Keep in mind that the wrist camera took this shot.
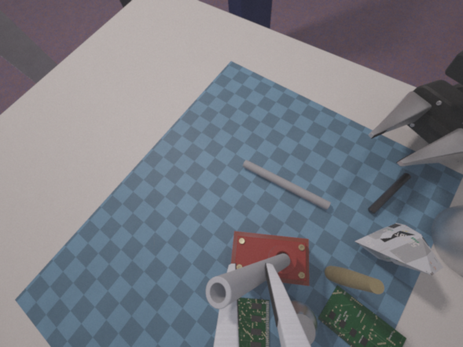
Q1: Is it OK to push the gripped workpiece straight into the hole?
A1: No. Tilt the gripped workpiece's back end 20° right and 3° up in the image, pivoting on its leading end. Shift the gripped workpiece 0.5 mm left and 1.0 mm up in the image. Then guide it straight in.
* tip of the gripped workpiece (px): (283, 260)
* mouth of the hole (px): (282, 259)
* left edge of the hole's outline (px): (276, 259)
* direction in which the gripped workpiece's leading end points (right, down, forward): [0.42, 0.26, 0.87]
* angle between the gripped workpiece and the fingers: 44°

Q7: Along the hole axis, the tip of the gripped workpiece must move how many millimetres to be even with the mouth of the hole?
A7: Unclear when looking along the axis: probably 0 to 21 mm. A side view would settle it.
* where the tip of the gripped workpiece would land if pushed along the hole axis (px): (283, 260)
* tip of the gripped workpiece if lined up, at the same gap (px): (283, 259)
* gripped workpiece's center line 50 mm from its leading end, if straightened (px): (293, 263)
